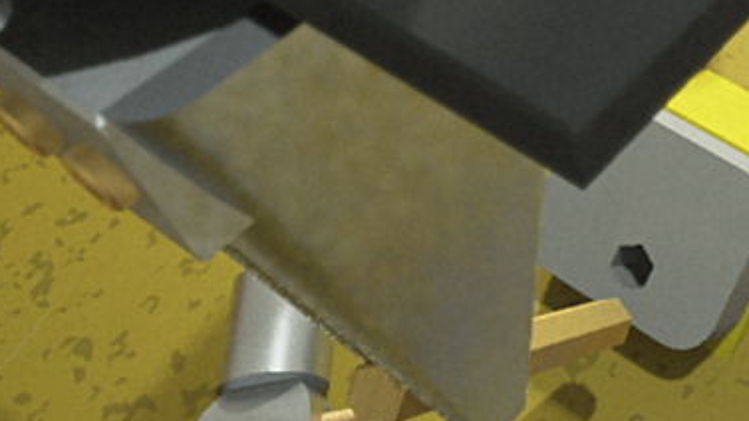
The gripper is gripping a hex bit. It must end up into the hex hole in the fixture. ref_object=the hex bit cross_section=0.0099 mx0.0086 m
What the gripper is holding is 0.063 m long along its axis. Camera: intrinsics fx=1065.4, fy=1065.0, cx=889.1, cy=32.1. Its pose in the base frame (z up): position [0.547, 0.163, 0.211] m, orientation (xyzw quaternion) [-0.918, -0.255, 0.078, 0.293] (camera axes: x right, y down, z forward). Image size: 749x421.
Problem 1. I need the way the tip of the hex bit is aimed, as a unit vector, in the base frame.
[-0.01, 0.54, -0.84]
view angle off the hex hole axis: 30 degrees
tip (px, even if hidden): (610, 321)
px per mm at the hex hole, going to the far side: 4.3

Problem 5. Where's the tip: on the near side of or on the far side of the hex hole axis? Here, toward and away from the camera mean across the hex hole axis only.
near side

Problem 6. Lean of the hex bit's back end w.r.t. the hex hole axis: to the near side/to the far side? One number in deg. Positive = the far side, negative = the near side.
0
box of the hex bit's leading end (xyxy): [592, 301, 629, 342]
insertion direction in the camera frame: [0.27, 0.11, 0.96]

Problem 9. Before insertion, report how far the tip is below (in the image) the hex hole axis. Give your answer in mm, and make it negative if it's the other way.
9.6

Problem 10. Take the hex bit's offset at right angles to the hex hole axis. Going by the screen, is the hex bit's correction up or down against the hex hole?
The correction is up on the screen.
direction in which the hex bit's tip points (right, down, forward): [0.27, 0.10, 0.96]
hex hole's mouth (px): (631, 267)

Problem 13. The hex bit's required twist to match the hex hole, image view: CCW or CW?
CW

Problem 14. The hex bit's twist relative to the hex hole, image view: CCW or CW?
CCW

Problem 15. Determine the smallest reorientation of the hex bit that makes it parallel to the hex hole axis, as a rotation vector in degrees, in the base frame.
[0, 0, 0]
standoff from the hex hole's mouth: 18.3 mm
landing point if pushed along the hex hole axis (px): (656, 308)
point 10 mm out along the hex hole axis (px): (606, 271)
